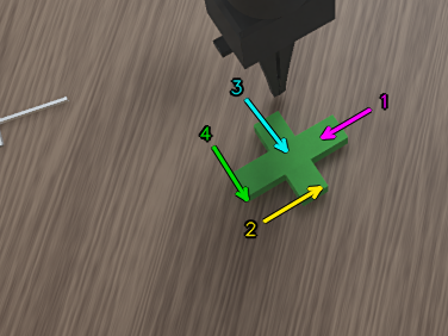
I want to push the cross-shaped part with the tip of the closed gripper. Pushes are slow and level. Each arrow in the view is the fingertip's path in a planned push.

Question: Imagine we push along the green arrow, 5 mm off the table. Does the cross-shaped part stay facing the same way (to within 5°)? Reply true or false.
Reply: false
